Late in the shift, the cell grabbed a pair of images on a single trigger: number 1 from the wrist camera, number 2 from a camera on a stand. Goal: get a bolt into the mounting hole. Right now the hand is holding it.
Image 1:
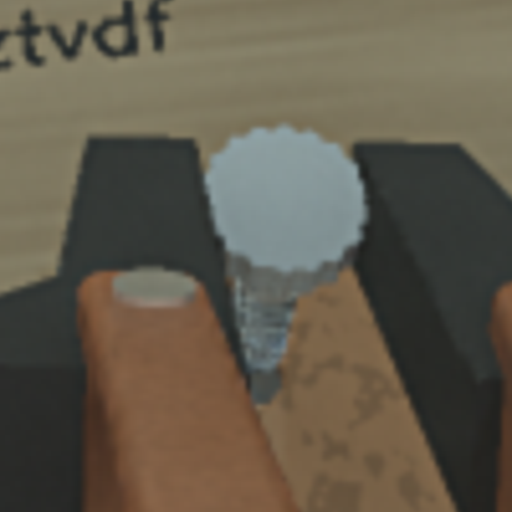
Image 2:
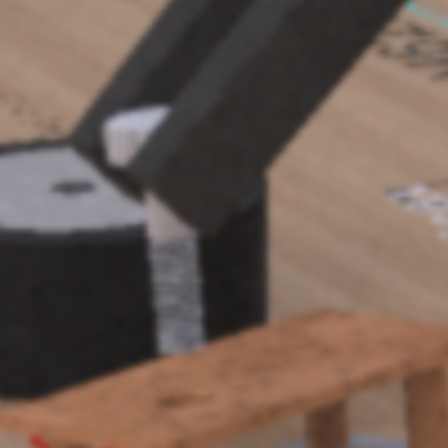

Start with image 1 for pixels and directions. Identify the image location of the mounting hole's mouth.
(247, 372)
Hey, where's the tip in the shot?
(254, 345)
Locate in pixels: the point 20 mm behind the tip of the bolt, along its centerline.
(279, 225)
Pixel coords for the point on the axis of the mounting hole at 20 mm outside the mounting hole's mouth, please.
(271, 259)
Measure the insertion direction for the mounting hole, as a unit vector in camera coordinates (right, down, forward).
[0.02, 0.61, 0.79]
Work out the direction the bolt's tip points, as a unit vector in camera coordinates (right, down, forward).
[0.02, 0.61, 0.79]
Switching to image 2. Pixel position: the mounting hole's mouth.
(185, 398)
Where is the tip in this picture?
(181, 348)
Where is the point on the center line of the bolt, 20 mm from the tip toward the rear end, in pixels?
(165, 157)
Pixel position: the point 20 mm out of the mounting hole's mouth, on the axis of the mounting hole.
(169, 209)
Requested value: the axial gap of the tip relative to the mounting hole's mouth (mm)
5.4 mm
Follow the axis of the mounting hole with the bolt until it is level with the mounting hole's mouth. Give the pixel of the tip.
(185, 398)
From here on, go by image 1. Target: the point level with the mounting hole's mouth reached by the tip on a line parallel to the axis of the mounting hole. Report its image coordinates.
(248, 373)
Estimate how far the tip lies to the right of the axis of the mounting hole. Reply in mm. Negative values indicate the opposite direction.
0.1
